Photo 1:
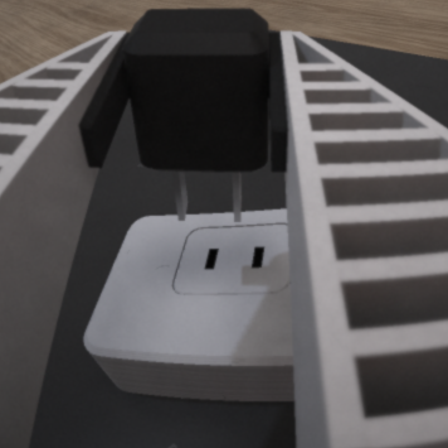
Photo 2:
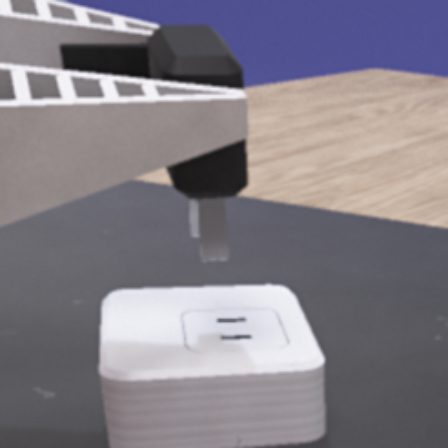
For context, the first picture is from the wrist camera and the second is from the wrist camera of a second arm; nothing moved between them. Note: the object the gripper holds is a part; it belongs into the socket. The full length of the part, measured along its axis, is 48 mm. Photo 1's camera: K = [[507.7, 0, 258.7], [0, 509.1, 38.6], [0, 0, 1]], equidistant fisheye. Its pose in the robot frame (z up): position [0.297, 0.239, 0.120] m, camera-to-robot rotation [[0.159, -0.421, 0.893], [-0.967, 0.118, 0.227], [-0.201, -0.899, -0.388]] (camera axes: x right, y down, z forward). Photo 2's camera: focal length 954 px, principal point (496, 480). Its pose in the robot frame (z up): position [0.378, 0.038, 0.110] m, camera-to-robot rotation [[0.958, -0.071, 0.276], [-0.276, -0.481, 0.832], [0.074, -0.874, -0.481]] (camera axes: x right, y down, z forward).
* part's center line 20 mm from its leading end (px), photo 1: (205, 145)

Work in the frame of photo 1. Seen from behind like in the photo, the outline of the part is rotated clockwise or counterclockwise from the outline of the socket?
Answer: counterclockwise
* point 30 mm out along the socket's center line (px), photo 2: (226, 211)
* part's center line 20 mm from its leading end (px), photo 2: (203, 168)
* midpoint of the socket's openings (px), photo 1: (234, 258)

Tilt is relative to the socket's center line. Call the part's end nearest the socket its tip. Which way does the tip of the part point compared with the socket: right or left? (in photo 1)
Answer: Left

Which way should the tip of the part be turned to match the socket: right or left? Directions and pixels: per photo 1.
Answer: Right

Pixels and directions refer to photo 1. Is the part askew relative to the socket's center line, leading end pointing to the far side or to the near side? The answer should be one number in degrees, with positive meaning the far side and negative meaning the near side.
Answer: 6
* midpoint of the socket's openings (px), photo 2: (233, 328)
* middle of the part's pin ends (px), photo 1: (210, 212)

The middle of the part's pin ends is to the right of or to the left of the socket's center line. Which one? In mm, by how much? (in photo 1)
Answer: left, 1.8 mm

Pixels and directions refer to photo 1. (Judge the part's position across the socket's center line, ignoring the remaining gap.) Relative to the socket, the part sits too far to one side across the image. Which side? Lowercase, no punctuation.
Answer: left
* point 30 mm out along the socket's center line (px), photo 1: (204, 172)
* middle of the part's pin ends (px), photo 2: (209, 247)
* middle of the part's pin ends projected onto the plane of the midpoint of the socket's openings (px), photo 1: (231, 271)
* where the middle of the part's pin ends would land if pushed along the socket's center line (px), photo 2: (215, 329)
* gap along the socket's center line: 21.3 mm

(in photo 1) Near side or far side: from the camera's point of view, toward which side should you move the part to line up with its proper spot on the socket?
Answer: Far side

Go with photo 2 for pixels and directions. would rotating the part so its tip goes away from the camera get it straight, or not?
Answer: no

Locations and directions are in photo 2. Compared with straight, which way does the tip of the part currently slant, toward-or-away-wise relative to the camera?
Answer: Away from the camera

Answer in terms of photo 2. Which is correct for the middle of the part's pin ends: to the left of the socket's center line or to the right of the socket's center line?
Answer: left

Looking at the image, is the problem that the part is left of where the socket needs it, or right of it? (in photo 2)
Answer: It's left of it.
